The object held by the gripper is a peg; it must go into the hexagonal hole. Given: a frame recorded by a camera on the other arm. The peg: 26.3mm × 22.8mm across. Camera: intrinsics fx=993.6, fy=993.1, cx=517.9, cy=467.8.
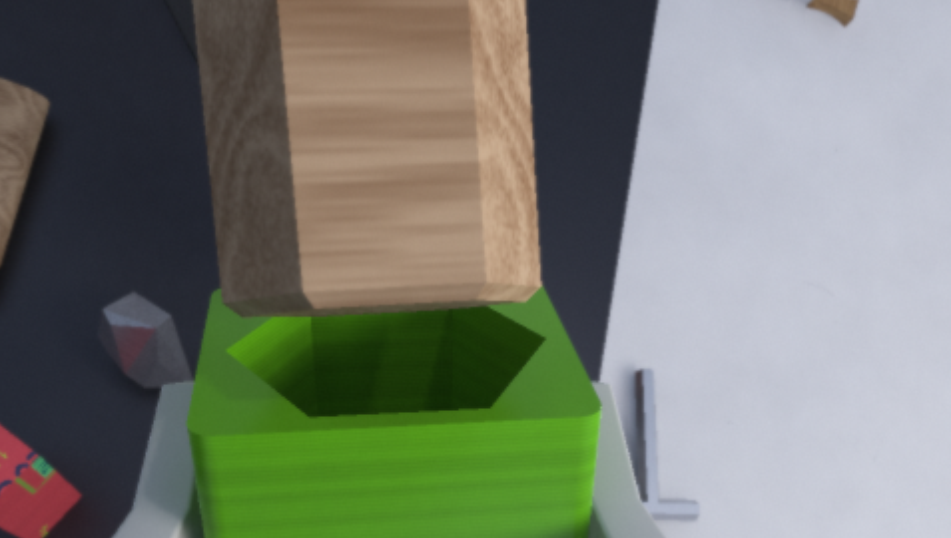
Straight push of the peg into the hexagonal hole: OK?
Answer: Not yet. Swing the peg's rear end 2.7° right and 25.8° towards the camera, pivoting on its tip. Shift the peg 5 mm away from the camera. Then push it straight in.
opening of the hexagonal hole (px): (390, 344)
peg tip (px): (387, 309)
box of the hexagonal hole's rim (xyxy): [234, 288, 540, 416]
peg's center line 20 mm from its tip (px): (368, 58)
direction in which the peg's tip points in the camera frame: [0.06, 0.99, 0.13]
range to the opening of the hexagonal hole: 9.2 cm
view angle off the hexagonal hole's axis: 64.1°
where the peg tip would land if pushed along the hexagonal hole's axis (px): (389, 371)
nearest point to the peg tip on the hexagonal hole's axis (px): (388, 284)
